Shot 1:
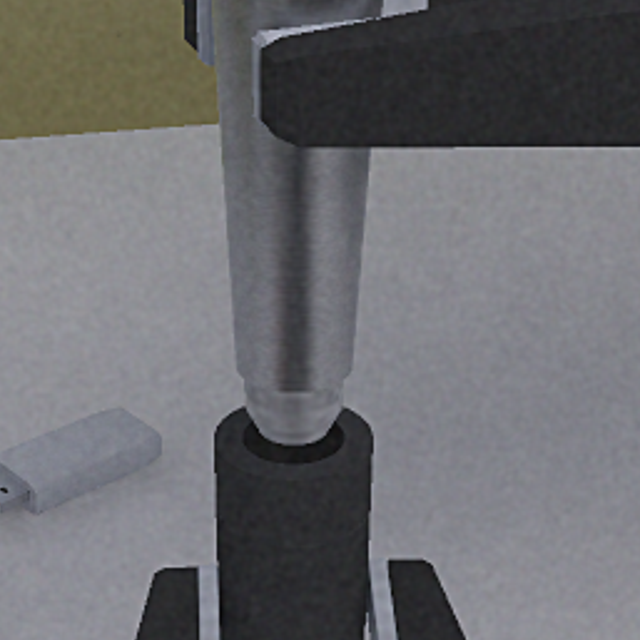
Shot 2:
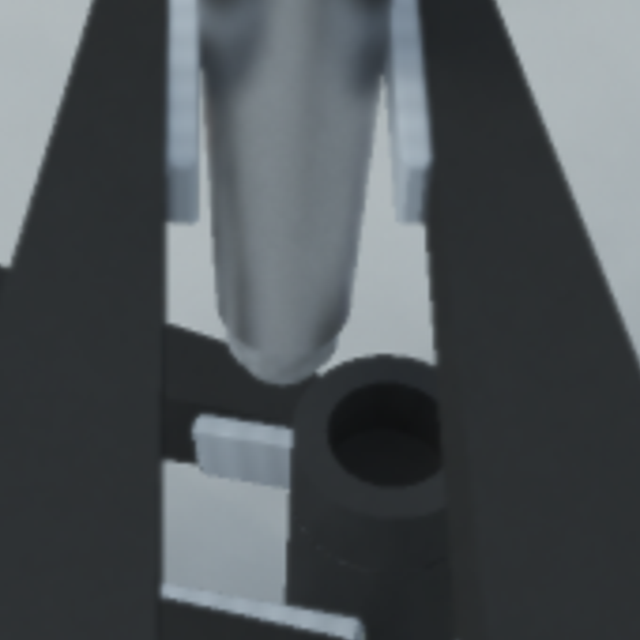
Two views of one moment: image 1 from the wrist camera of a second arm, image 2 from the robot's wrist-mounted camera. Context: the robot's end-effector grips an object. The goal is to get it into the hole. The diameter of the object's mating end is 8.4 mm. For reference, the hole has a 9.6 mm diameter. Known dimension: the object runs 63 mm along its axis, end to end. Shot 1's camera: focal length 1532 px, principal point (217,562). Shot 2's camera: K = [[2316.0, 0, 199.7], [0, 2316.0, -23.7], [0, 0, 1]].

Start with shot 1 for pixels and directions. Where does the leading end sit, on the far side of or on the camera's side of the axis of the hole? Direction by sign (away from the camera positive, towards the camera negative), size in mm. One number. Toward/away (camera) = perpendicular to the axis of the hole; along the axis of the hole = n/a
-8.7
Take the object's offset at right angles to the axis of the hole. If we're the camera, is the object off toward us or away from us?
toward us
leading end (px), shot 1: (293,426)
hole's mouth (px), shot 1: (293,436)
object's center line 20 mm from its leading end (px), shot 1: (295,207)
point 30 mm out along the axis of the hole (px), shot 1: (295,122)
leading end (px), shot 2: (281,352)
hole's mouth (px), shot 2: (390,433)
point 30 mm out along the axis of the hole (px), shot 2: (414,169)
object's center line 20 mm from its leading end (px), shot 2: (288,173)
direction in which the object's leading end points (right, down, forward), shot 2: [0.00, 0.72, 0.69]
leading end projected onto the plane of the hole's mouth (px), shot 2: (280,402)
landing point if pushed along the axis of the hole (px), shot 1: (293,488)
